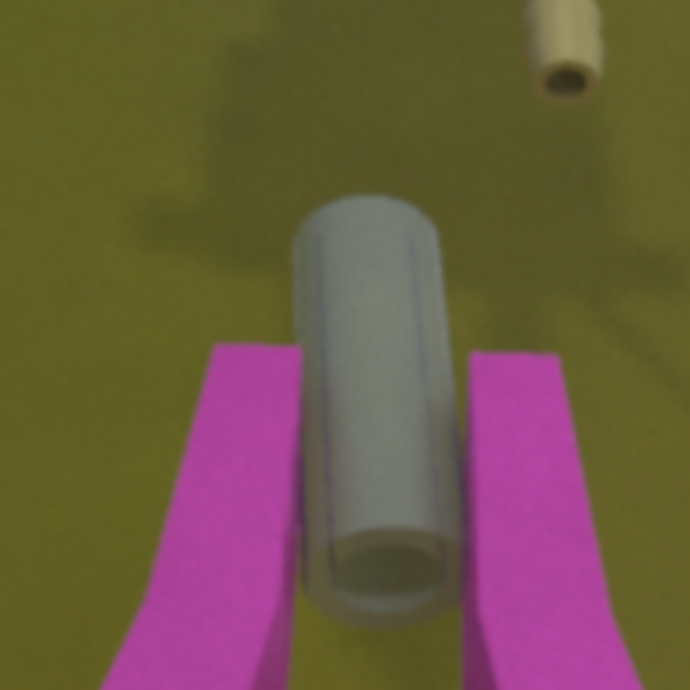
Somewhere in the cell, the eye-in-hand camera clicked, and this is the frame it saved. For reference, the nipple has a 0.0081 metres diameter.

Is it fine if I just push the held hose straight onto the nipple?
Not yet. Tilt the held hose's rear end 3 degrees to the left and 4 degrees away from the viewer, pivoting on its leading end. Move the held hose 19 mm to the right and 2 mm away from the viewer. Then guide it straight on.
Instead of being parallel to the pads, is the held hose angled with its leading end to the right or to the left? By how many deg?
left, 5 degrees
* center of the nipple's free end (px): (565, 84)
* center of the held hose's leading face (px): (365, 245)
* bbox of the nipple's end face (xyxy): [532, 60, 598, 107]
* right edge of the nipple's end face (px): (598, 82)
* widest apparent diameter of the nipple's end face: 66 px
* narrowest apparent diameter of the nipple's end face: 47 px
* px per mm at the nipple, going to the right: 10.5
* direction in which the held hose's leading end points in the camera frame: [-0.05, -0.67, 0.74]
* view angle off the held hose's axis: 45 degrees
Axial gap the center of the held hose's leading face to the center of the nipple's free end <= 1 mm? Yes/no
no
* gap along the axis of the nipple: 21 mm
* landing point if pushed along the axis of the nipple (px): (367, 80)
